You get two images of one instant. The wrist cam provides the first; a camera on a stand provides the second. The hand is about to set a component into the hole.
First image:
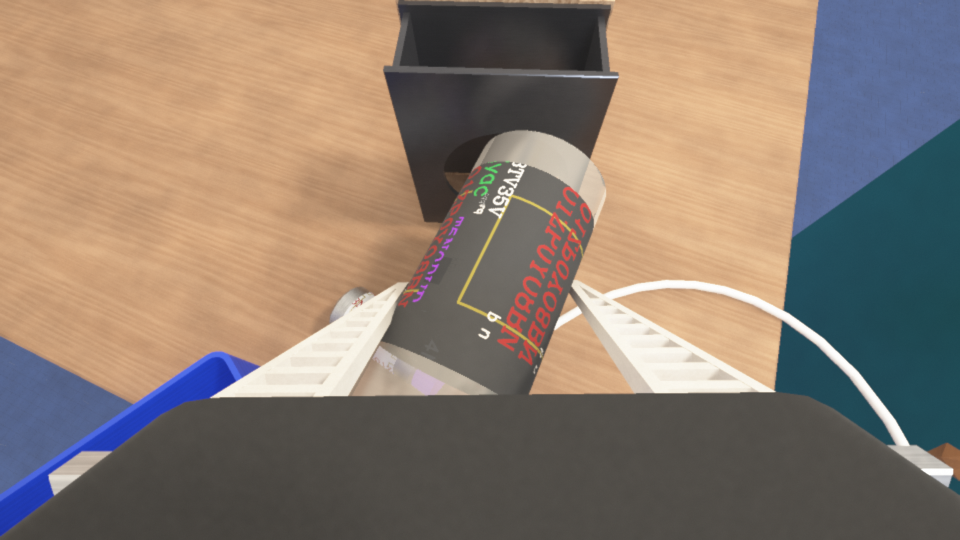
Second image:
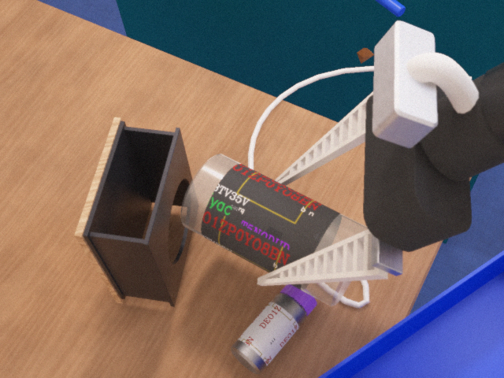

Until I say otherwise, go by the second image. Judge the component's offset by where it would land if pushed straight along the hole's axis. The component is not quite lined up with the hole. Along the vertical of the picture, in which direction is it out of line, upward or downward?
Upward

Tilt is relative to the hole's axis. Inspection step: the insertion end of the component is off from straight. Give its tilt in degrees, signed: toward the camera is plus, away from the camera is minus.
-9°

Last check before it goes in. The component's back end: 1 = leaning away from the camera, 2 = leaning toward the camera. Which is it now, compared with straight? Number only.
2

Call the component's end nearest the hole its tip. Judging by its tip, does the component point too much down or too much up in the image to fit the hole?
up

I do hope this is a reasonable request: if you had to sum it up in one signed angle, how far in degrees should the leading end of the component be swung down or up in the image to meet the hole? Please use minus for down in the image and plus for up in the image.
-19°

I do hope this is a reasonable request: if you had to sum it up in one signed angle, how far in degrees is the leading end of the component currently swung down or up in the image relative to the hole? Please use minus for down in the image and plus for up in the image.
+19°

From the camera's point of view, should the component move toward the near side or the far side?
Toward the far side.

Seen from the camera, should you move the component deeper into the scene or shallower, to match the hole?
Deeper

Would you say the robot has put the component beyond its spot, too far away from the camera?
No
